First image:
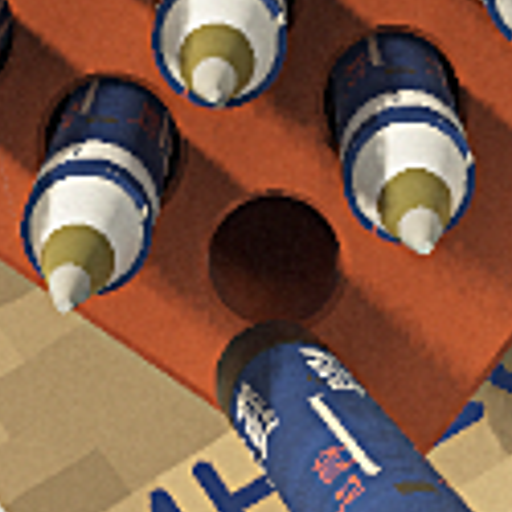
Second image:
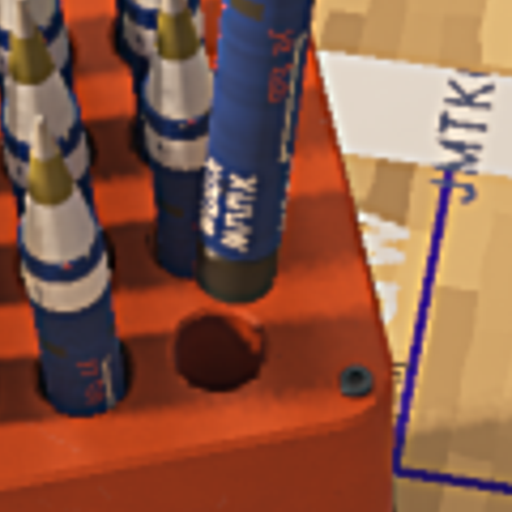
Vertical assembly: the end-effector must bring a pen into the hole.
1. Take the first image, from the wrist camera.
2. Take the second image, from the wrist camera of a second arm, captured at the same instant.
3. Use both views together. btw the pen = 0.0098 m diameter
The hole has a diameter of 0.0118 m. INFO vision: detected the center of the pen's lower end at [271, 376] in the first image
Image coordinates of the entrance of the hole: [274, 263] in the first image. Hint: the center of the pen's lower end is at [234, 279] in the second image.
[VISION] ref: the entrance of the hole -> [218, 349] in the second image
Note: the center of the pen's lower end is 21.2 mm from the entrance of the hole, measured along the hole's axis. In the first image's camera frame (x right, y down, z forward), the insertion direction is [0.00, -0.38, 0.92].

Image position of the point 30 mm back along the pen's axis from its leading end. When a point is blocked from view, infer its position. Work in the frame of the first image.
[353, 482]

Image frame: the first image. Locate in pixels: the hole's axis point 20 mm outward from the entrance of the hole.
[274, 322]

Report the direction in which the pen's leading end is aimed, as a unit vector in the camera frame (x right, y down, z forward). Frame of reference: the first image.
[-0.19, -0.35, 0.92]

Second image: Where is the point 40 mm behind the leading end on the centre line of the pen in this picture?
[264, 35]

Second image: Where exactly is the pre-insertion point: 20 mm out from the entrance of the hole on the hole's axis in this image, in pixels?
[211, 264]

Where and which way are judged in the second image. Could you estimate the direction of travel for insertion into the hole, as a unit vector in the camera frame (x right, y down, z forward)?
[0.01, 0.57, 0.82]

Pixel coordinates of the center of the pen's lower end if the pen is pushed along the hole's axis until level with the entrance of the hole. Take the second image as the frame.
[241, 369]

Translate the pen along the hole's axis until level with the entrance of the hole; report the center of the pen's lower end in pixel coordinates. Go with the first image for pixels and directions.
[272, 310]

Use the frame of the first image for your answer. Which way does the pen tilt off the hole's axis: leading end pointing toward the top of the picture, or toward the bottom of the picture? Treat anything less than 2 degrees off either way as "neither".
neither

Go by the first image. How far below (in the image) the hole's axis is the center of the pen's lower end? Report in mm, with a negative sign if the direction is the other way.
4.2

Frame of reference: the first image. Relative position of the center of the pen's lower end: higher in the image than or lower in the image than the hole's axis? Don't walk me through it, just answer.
Lower

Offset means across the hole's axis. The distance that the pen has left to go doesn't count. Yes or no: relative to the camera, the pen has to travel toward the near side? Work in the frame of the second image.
No

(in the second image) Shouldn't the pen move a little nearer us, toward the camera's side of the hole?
No

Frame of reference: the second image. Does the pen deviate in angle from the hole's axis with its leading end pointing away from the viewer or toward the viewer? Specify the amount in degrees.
Toward, 8 degrees

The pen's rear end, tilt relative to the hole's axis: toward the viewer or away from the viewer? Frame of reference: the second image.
Away
